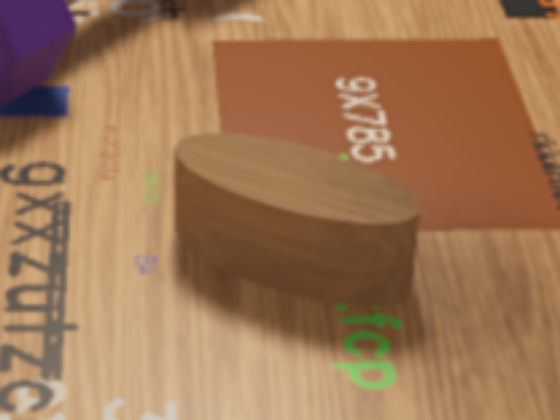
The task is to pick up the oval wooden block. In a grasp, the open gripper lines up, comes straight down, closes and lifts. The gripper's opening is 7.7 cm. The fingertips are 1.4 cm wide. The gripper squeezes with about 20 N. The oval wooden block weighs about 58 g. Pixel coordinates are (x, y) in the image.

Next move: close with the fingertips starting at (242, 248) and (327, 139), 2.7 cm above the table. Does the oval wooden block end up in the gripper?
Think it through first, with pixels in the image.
Way in: clear.
The fingers overlap it by 0.7 cm from their tips.
Width at the pads: 3.9 cm
Once gripped, the pads press on it head-on.
Weight: about 58 g
Center of mass: (292, 217), 0.3 cm horizontally from the middle of where it's gripped
The pads can hold that.
Answer: Yes
